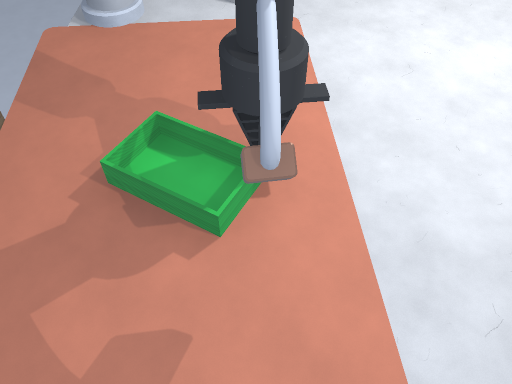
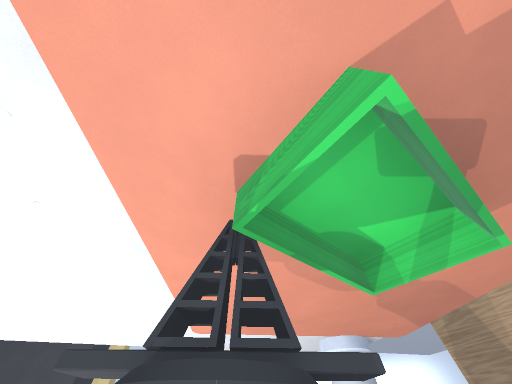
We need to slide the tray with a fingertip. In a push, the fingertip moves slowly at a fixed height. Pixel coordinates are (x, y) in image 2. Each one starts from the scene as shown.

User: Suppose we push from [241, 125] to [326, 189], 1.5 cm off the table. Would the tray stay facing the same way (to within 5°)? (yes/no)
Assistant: yes

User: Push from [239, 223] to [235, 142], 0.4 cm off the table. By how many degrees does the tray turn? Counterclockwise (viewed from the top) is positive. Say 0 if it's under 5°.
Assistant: -24

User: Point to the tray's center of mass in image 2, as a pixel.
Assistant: [360, 210]

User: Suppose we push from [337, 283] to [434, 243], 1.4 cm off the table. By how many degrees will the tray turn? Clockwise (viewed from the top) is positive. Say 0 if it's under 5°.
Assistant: -34

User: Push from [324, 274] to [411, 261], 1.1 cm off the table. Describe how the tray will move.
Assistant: It slides, and turns counterclockwise by about 20° (seen from above).
